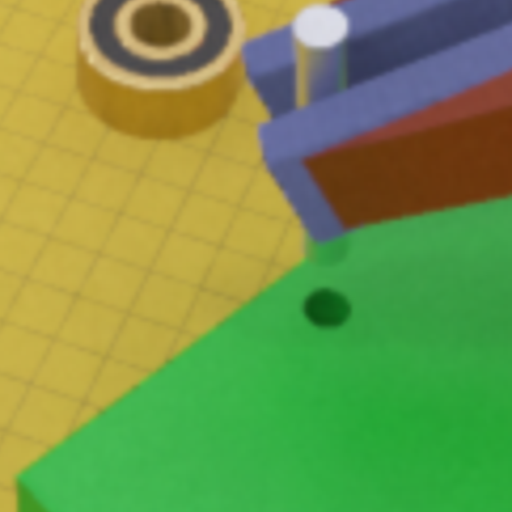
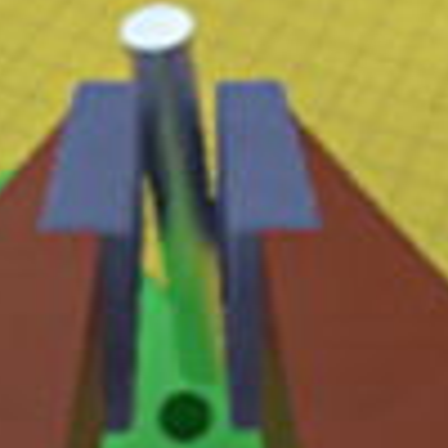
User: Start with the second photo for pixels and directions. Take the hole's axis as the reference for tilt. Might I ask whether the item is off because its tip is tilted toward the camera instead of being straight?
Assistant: Yes
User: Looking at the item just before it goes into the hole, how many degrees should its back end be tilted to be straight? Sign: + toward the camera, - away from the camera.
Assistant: +6°
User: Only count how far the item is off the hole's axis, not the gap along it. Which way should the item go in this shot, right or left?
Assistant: It should go left.
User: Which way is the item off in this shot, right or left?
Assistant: It's off to the right.
